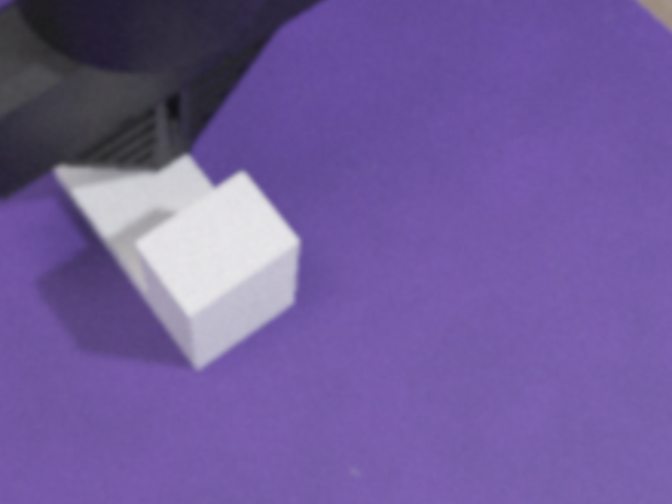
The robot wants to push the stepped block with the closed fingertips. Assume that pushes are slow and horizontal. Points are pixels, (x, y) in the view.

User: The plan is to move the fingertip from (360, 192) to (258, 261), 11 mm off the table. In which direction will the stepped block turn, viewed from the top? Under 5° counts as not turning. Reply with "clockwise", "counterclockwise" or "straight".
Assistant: clockwise
